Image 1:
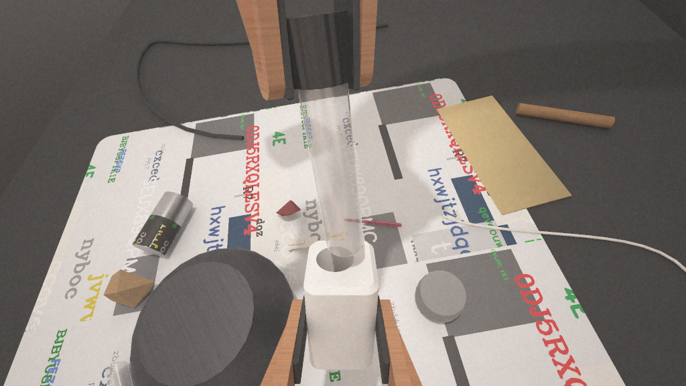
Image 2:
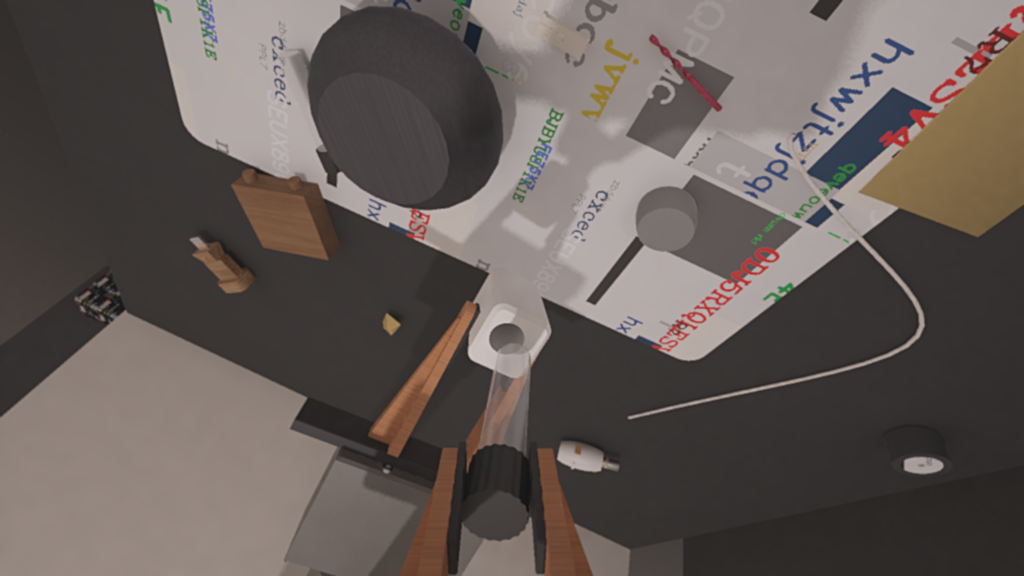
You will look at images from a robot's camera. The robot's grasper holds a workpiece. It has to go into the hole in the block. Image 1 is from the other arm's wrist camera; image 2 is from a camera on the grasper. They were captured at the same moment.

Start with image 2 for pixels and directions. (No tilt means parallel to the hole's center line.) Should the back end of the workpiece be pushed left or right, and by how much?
Right, 7.4°
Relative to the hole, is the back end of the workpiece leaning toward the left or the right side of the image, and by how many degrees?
Toward the left side, 7.4 degrees
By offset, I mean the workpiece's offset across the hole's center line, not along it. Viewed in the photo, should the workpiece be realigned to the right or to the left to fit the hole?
Left
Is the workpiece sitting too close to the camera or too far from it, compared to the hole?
Too far
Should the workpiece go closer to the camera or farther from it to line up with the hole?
Closer
